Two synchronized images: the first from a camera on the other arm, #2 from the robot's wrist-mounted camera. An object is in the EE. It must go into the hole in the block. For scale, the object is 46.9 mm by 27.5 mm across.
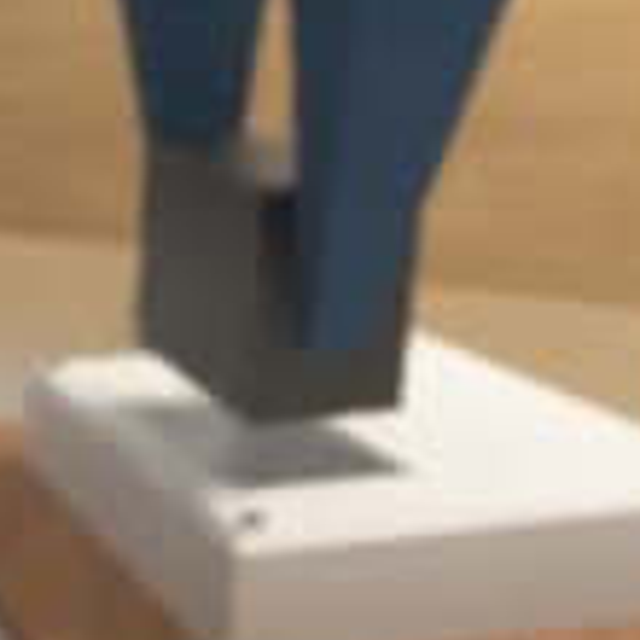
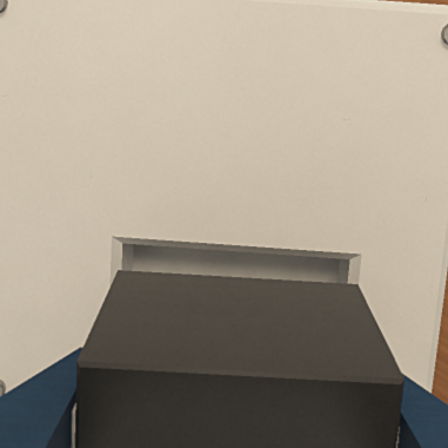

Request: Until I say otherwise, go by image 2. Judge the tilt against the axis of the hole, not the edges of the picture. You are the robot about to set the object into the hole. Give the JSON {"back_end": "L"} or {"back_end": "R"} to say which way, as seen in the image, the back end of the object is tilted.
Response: {"back_end": "R"}
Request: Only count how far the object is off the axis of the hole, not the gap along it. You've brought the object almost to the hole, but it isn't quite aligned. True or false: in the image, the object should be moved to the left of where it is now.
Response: True
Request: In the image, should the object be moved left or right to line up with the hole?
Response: Left
